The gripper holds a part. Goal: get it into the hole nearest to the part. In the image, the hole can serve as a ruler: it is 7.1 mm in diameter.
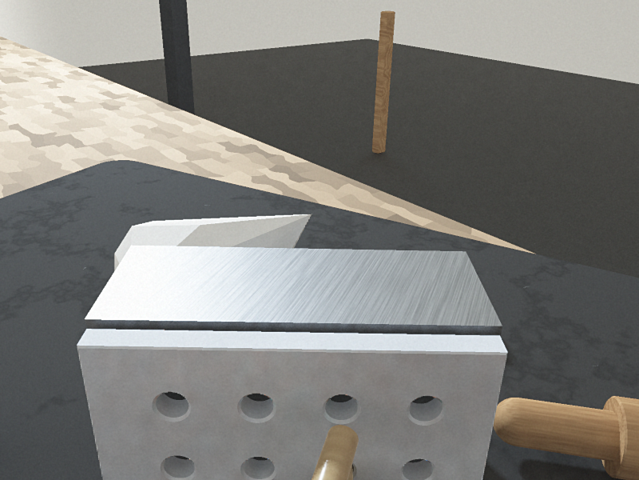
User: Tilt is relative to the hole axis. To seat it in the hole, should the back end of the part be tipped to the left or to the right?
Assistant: right
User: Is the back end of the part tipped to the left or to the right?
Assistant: left
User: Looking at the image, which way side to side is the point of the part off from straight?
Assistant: Right
